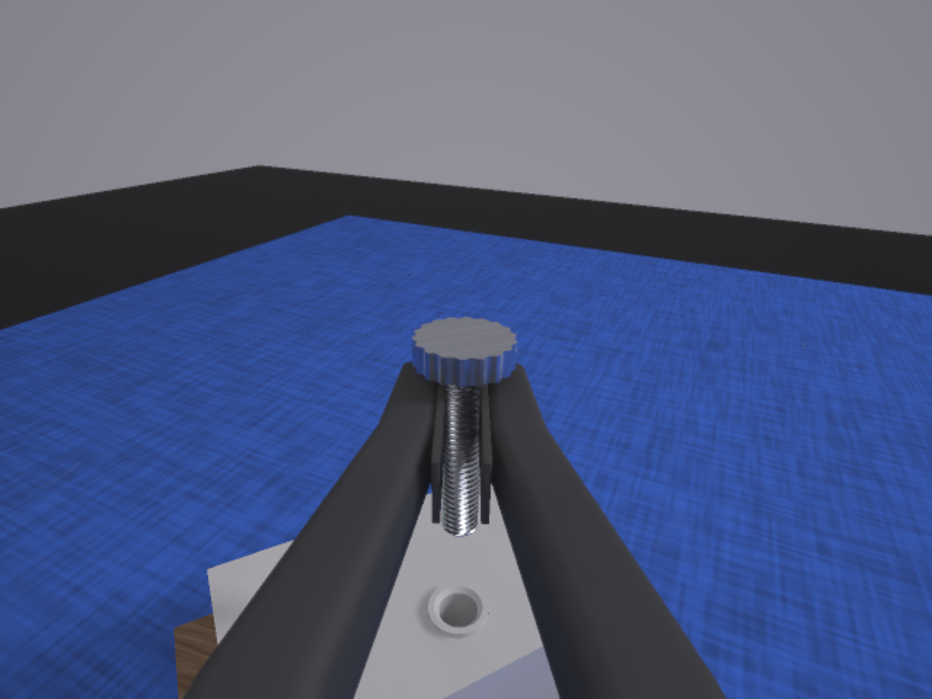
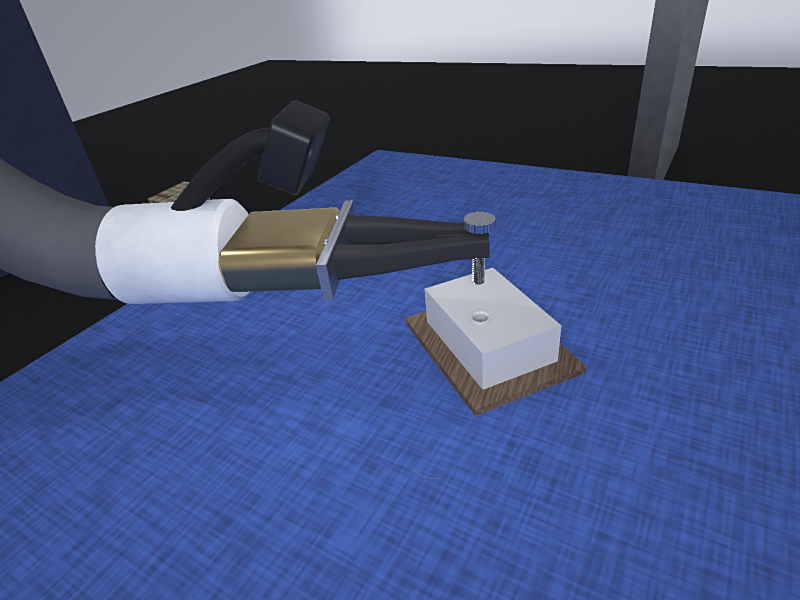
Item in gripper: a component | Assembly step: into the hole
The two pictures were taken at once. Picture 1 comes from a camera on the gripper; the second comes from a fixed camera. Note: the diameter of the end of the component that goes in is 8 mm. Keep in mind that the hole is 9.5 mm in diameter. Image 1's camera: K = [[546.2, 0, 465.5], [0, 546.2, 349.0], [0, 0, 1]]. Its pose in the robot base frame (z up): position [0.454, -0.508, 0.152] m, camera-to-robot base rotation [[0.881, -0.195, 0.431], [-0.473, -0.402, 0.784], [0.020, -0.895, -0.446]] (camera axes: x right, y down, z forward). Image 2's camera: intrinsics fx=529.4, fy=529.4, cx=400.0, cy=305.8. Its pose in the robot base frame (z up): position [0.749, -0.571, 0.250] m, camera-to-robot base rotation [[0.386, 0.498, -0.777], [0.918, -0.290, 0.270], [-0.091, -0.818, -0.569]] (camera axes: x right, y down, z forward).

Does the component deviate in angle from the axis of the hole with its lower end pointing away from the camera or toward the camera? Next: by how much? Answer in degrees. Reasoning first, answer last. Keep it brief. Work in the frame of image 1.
Lower end at (459, 524)
30 mm back along its center line: (462, 405)
If it were straight, that would be at (461, 407)
The difference has a component of 2.0 px away from the camera
At about 2.79 px/mm, that's 2.0 / 2.79 = 0.7 mm
Its tail end leans asin(0.7 / 30) = 1° that way, so its lower end points toward the camera
Final answer: 1° toward

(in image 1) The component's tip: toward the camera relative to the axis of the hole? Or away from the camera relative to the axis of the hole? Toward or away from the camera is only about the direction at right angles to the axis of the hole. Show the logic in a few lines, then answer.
Image 1: lower end at (459, 524), hole at (458, 606)
Image 2: lower end at (478, 281), hole at (480, 316)
Let g be the gap along the axis, d the offset away from image 1's camera, and s the offset to the right in image 1
s ≈ -0.1 mm
In image 1 it looks 16.1 mm out along the axis: 0.62 g + 0.78 d = 16.1
In image 2 it looks 22.2 mm out along the axis: 0.81 g + 0.01 d - 0.59 s = 22.2
Solving: g = 27.3 mm, d = -1.1 mm
Final answer: toward

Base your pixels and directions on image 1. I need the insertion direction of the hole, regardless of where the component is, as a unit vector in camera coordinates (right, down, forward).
[-0.02, 0.89, 0.45]

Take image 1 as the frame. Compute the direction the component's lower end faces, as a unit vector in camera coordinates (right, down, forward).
[-0.03, 0.90, 0.42]

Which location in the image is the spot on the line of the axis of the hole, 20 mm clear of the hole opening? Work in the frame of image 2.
(480, 291)

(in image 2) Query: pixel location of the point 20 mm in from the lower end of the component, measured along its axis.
(478, 254)

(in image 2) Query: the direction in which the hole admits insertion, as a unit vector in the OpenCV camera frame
[0.09, 0.82, 0.57]

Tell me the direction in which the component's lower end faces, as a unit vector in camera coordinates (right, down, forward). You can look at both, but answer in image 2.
[0.07, 0.81, 0.58]

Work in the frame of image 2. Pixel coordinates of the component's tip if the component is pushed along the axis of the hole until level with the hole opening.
(478, 316)

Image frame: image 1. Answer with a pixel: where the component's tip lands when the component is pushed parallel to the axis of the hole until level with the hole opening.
(457, 610)

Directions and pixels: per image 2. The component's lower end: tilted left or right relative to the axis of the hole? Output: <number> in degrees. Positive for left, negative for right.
1

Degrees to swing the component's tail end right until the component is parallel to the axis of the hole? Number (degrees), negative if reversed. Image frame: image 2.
-1
